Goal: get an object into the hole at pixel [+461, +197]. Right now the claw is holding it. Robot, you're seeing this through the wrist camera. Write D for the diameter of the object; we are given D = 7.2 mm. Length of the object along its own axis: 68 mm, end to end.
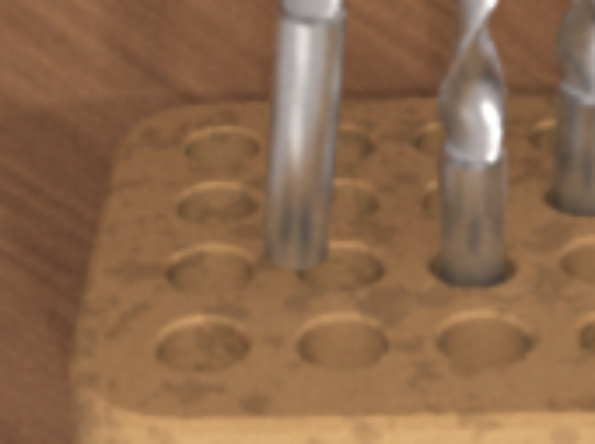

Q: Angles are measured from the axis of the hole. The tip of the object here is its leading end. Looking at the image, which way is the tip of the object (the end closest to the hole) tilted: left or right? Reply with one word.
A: left
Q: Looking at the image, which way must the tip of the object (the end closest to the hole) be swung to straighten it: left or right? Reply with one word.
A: right
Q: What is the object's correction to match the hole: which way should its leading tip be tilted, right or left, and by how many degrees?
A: Right, 5 degrees
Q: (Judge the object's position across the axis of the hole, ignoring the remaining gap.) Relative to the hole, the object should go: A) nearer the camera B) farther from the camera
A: B
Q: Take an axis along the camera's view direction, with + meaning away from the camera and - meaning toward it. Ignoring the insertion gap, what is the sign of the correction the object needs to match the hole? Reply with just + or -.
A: +
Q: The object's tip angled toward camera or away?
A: away
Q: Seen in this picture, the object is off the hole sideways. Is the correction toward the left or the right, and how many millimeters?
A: Toward the right, 18.5 mm
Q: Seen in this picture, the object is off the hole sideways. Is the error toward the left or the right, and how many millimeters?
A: Toward the left, 18.5 mm
